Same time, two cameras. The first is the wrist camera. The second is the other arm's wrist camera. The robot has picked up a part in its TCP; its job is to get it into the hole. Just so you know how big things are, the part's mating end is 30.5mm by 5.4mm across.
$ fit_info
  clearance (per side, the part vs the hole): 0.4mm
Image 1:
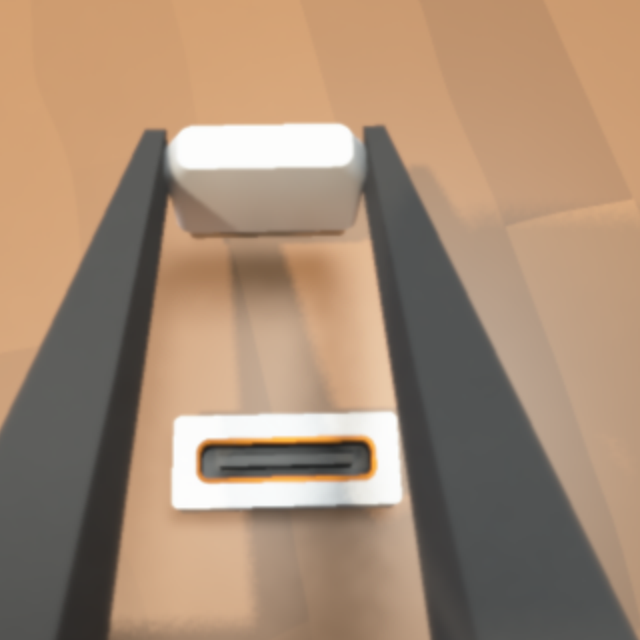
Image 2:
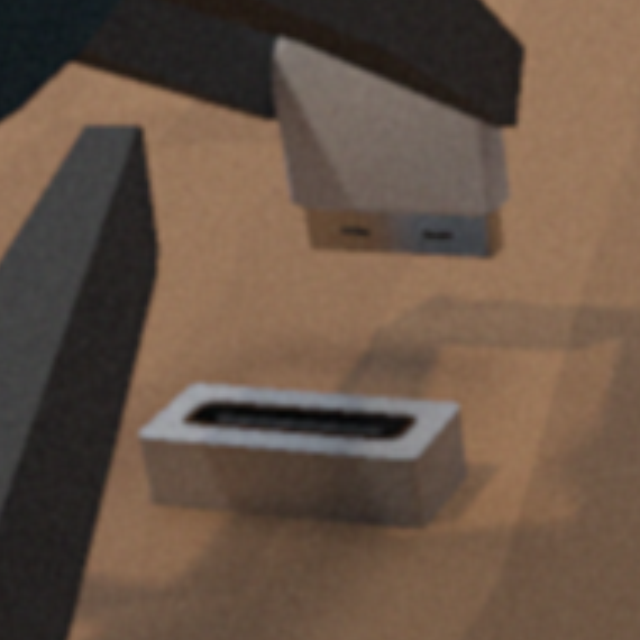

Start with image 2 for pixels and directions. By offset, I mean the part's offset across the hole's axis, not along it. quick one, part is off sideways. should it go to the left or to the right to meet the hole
to the left
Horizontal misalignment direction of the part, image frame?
right
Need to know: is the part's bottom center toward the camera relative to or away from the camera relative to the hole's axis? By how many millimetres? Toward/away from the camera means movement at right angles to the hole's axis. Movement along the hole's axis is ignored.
39 mm away
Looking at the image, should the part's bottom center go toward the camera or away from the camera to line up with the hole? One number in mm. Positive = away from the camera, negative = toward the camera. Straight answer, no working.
-39
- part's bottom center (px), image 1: (267, 224)
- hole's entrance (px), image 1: (286, 459)
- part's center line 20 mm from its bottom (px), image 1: (266, 183)
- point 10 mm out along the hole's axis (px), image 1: (286, 451)
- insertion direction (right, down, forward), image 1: [-0.01, 0.44, 0.90]
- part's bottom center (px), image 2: (406, 247)
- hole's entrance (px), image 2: (298, 420)
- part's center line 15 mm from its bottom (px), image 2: (393, 153)
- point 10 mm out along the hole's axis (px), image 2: (288, 352)
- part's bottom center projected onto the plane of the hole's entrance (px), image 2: (411, 287)
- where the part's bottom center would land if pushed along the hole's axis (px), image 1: (268, 236)
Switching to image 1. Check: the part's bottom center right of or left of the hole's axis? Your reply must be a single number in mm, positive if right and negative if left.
-4
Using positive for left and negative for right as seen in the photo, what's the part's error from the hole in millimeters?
+4 mm
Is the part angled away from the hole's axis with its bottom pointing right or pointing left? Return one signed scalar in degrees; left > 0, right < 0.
0
